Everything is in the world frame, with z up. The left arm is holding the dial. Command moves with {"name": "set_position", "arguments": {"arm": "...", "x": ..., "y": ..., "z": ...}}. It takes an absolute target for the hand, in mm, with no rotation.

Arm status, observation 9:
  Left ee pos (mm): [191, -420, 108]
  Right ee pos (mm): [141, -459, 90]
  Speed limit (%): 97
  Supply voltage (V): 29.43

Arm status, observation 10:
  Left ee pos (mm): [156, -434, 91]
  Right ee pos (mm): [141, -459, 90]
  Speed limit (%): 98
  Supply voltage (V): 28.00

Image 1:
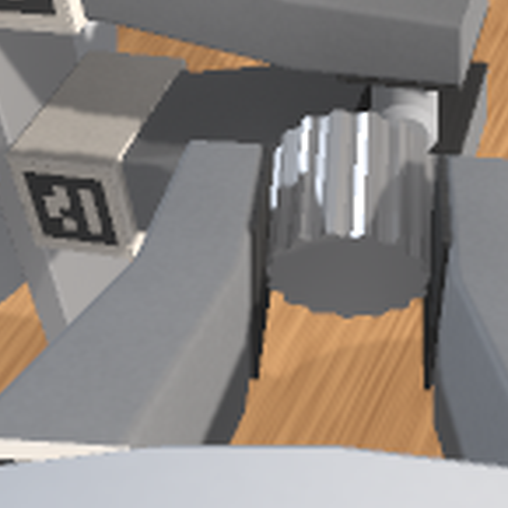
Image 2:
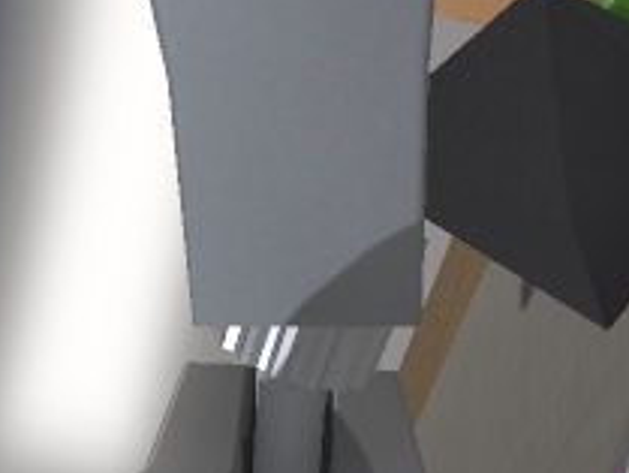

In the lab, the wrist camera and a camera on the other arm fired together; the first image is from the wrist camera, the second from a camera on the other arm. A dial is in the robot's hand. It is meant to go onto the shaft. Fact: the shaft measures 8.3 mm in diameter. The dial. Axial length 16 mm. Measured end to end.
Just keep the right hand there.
{"name": "set_position", "arguments": {"arm": "right", "x": 141, "y": -459, "z": 90}}
